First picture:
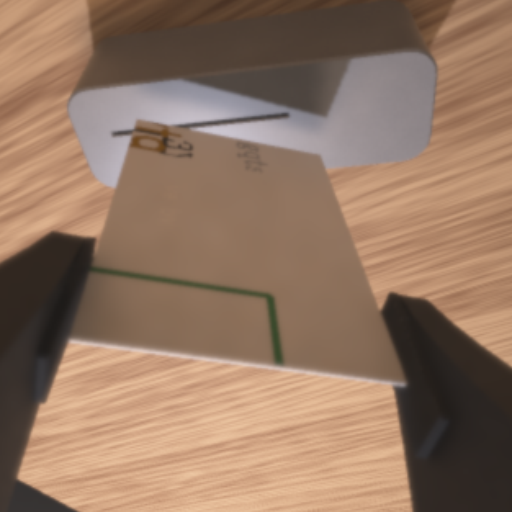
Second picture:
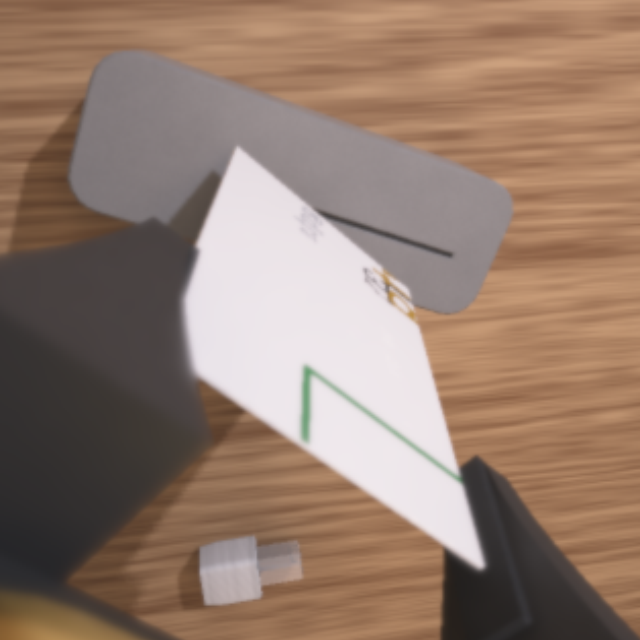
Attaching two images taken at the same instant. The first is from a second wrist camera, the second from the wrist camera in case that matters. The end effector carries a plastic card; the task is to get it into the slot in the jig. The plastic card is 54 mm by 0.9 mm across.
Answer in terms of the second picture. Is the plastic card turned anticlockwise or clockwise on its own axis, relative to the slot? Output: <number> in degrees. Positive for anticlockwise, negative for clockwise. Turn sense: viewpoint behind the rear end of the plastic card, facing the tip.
-21

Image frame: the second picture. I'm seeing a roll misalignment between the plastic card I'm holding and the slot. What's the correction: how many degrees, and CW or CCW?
21° CCW

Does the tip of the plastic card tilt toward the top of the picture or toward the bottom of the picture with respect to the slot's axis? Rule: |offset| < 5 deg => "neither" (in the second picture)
Up

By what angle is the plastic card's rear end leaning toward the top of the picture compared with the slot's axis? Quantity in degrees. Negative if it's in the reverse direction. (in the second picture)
-6

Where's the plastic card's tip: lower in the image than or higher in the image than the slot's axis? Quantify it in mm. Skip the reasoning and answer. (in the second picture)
4 mm higher

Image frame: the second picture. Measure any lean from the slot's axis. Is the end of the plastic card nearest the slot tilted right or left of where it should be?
right

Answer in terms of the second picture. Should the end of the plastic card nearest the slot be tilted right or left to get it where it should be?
left
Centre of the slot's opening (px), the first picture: (198, 124)
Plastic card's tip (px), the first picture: (230, 138)
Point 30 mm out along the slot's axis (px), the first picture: (188, 186)
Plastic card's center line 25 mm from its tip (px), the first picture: (233, 179)
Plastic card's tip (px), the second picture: (326, 222)
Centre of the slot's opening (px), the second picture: (357, 226)
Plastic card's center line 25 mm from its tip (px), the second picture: (327, 266)
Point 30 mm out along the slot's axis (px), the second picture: (386, 261)
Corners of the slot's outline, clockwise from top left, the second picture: (259, 192), (449, 253), (447, 257), (258, 197)
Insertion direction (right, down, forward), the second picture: [-0.16, -0.35, 0.92]
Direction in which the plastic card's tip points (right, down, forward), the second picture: [-0.01, -0.46, 0.89]
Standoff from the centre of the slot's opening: 9 mm
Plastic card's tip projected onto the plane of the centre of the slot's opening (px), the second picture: (320, 213)
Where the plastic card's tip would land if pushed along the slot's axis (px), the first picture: (232, 121)

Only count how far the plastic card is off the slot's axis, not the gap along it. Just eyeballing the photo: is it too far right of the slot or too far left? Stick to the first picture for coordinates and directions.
It's too far right.
